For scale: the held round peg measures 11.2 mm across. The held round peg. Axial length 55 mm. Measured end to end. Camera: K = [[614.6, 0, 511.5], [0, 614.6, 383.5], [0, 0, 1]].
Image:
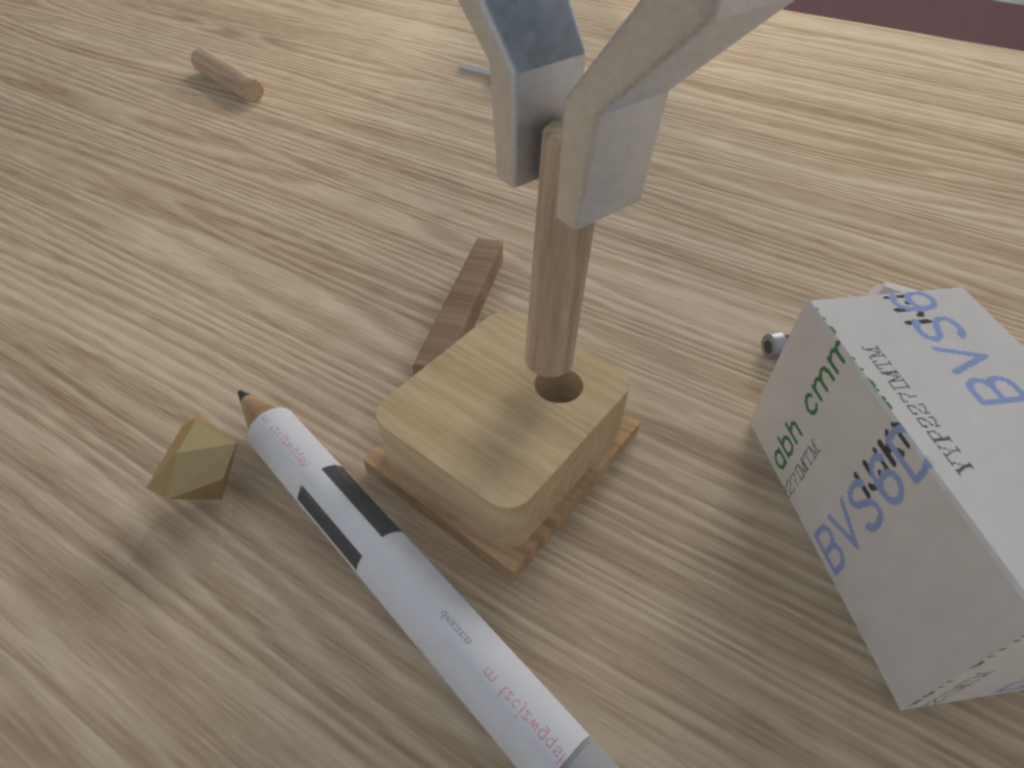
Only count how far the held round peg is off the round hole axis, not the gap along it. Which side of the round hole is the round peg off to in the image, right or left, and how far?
Left, 3 mm
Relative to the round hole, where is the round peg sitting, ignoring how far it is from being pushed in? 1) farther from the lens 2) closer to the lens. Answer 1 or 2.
1
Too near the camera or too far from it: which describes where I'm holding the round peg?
Too far from it.
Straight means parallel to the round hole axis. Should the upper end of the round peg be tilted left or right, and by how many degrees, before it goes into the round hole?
Left, 1.6 degrees
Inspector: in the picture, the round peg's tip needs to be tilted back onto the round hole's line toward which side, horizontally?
Right
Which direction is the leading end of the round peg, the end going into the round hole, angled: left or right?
left
